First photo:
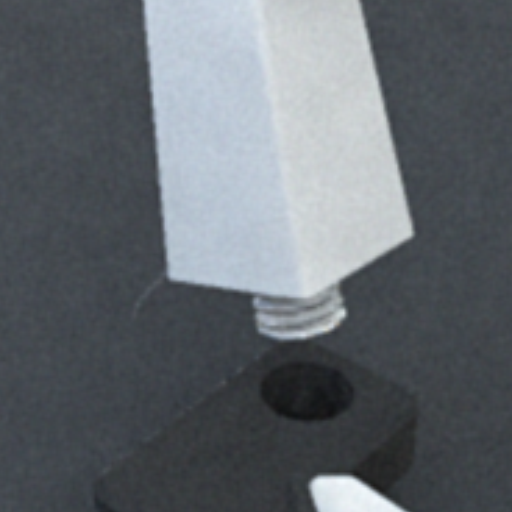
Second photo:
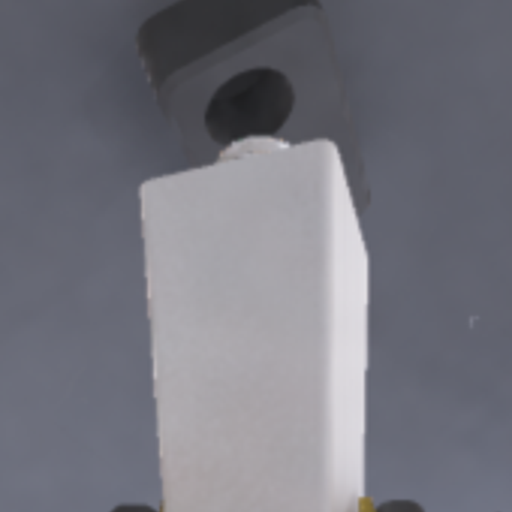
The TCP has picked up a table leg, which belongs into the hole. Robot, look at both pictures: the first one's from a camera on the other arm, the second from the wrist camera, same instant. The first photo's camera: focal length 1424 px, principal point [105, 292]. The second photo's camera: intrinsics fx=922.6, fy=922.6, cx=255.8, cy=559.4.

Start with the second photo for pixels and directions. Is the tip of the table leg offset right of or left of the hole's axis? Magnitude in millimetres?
2.8 mm left
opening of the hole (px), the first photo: [306, 391]
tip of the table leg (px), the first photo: [300, 322]
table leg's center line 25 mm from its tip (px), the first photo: [279, 188]
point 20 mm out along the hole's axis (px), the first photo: [311, 301]
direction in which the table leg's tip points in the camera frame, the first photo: [0.19, 0.92, 0.33]
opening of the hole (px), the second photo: [250, 109]
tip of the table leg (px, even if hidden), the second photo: [258, 169]
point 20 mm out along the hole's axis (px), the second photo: [287, 193]
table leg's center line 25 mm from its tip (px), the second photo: [261, 289]
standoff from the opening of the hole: 13.6 mm
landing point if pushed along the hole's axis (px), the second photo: [234, 112]
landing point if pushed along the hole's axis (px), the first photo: [297, 381]
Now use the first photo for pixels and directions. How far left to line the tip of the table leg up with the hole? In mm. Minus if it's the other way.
-1.7
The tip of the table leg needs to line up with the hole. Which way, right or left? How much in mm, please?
1.7 mm right
